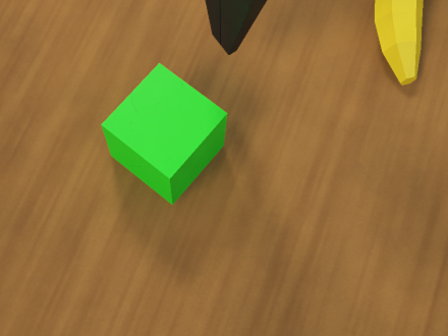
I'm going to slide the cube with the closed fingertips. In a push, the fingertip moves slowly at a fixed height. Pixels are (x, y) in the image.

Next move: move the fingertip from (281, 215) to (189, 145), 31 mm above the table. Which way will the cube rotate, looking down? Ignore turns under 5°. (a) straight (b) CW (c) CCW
a
